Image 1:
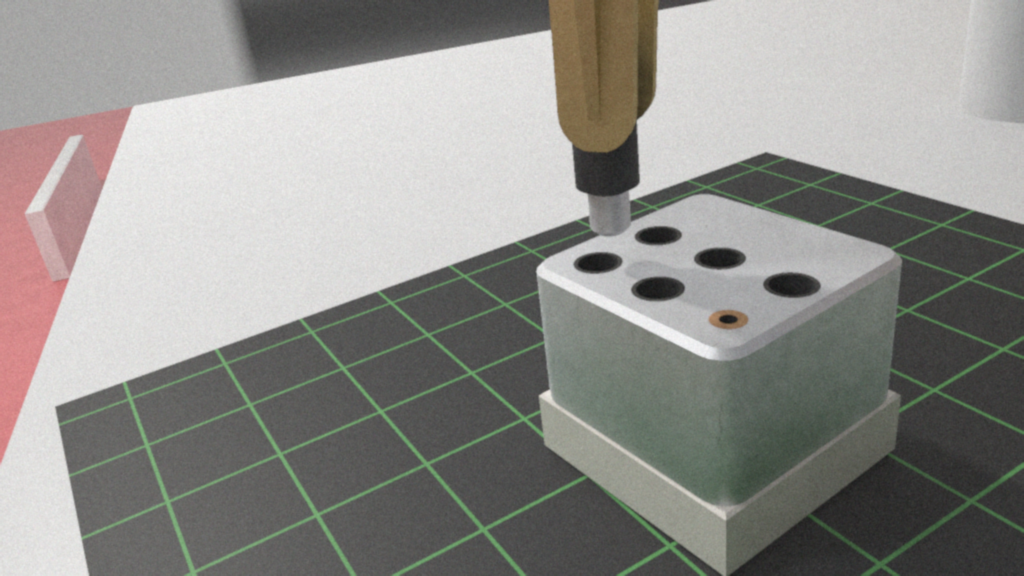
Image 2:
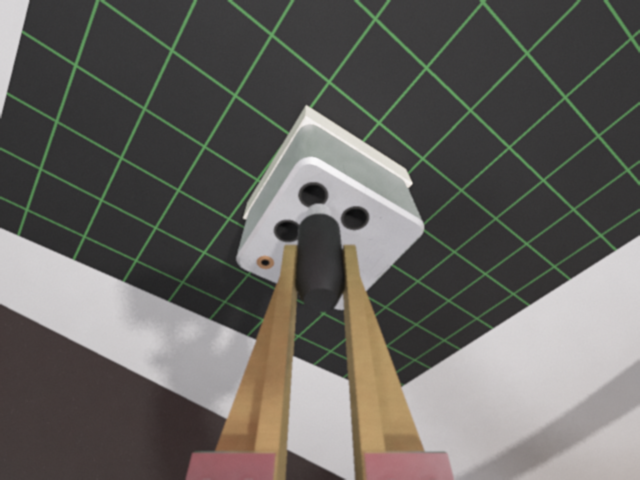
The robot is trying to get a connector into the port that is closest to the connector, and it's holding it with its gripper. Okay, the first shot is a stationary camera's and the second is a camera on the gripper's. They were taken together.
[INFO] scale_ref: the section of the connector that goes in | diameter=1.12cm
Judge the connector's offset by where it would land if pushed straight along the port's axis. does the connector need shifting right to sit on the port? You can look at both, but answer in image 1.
no
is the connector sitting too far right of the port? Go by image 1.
yes
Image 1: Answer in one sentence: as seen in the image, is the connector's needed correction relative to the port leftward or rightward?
Its needed correction is leftward.
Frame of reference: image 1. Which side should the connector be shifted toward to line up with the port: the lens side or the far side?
the lens side
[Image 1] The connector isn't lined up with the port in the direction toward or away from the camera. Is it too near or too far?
Too far
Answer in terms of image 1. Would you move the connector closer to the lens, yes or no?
Yes
